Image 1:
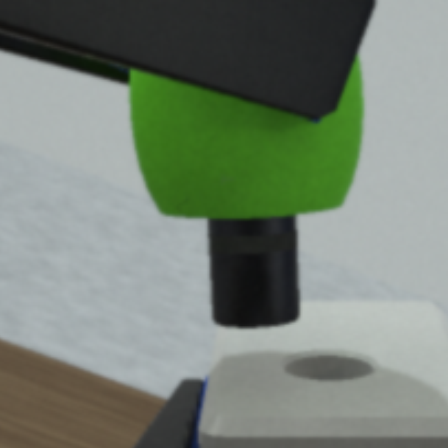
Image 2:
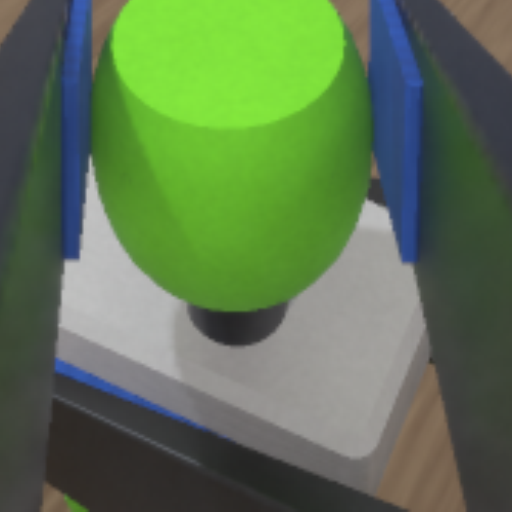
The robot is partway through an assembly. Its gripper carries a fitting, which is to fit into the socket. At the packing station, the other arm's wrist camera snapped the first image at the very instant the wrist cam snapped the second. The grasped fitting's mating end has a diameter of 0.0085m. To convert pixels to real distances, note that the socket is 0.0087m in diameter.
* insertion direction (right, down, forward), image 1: [0.00, 0.98, 0.18]
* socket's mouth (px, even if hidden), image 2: (248, 273)

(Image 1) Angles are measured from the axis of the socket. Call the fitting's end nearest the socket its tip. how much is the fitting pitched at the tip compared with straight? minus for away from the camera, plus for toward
+6°

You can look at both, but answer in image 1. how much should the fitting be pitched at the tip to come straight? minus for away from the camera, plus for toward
-6°
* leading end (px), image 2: (236, 305)

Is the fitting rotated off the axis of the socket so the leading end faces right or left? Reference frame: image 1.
right

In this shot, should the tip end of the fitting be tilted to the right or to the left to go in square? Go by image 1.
It should be tilted to the left.
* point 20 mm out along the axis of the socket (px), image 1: (330, 161)
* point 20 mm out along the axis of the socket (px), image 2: (269, 118)
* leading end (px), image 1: (256, 320)
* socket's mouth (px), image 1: (329, 364)
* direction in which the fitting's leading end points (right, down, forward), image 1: [0.04, 1.00, 0.08]
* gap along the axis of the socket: 4.9 mm
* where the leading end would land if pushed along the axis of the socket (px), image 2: (232, 341)

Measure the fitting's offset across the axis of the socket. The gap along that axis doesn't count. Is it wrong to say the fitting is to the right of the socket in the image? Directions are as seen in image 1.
Yes

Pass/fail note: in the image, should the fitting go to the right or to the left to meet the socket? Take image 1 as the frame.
To the right
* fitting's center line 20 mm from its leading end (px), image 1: (247, 111)
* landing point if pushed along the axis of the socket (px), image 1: (256, 369)

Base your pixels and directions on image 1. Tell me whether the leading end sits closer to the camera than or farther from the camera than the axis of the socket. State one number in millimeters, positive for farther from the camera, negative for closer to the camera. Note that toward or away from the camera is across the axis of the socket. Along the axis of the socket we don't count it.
-1.5

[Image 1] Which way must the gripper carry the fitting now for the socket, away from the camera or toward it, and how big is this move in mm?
Away from the camera, 1.5 mm.

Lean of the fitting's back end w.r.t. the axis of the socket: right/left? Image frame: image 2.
left

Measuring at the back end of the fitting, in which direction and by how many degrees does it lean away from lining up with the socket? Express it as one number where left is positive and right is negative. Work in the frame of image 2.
+6°

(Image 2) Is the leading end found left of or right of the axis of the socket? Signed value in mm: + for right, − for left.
-0.6
